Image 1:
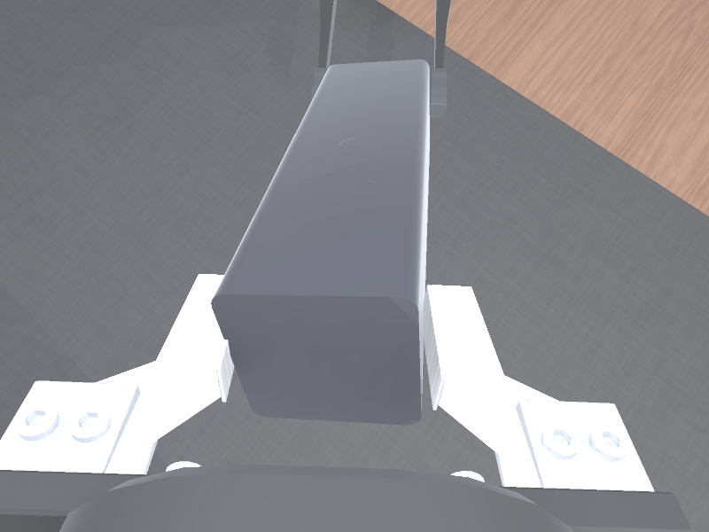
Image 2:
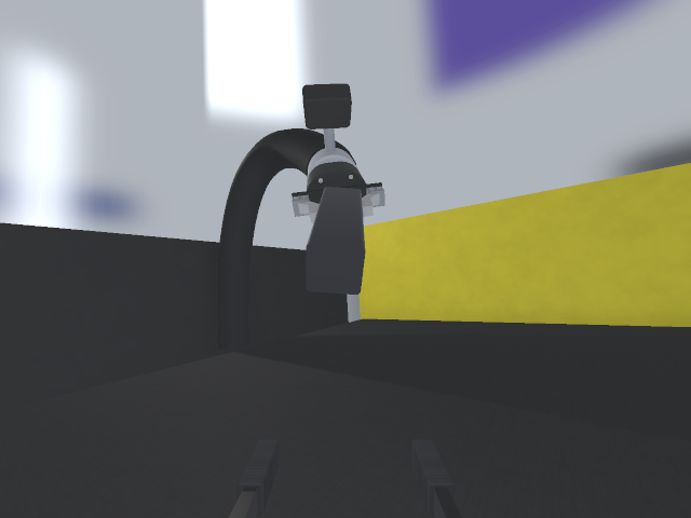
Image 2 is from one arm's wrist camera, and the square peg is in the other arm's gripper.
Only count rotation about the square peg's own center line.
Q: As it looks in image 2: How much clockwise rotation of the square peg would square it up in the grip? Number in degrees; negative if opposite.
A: -9
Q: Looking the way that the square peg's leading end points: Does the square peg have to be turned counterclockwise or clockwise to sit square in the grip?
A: clockwise
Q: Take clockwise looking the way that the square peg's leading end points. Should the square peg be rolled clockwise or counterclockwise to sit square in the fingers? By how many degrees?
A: 9° clockwise
